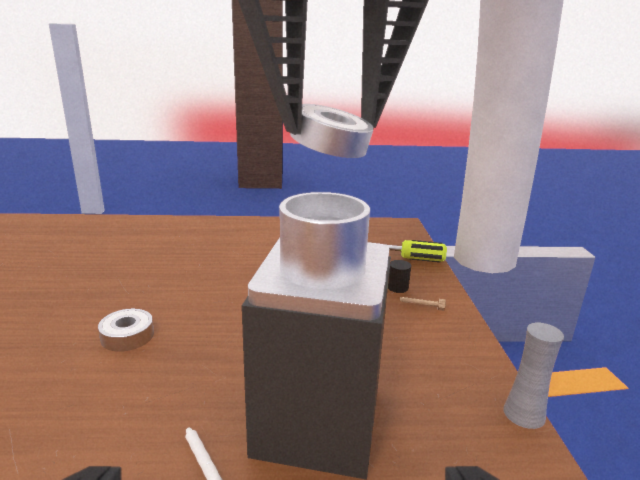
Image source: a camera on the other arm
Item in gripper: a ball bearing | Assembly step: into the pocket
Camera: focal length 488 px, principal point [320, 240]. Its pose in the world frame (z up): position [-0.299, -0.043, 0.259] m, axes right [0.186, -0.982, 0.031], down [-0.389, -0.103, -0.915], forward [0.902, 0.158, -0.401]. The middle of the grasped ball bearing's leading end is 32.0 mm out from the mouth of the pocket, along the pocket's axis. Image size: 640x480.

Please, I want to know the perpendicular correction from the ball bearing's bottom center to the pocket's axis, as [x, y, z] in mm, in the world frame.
[-12.4, -1.5, 0.0]
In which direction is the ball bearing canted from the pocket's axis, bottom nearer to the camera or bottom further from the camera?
further
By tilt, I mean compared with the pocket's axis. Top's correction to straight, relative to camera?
4° away from the camera.
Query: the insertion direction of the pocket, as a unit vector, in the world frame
[0.00, 0.00, -1.00]
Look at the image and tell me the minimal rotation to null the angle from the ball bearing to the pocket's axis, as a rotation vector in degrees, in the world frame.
[-13, 2, 0]
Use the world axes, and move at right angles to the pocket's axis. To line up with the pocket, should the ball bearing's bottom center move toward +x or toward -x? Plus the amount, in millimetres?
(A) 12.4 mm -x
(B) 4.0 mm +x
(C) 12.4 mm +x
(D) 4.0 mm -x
A
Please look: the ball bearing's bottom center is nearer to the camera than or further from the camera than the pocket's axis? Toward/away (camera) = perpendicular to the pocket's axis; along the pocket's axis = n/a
further
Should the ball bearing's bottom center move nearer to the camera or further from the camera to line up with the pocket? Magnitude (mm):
nearer, 12.5 mm
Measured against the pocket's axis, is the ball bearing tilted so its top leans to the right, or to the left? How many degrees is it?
right, 13 deg
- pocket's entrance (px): [324, 206]
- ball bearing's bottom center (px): [328, 142]
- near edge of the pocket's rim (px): [324, 220]
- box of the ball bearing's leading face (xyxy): [290, 128, 365, 158]
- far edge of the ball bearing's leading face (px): [329, 132]
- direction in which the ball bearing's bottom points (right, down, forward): [-0.25, 0.86, 0.45]
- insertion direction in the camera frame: [-0.03, 0.92, 0.40]
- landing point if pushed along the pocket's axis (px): [326, 198]
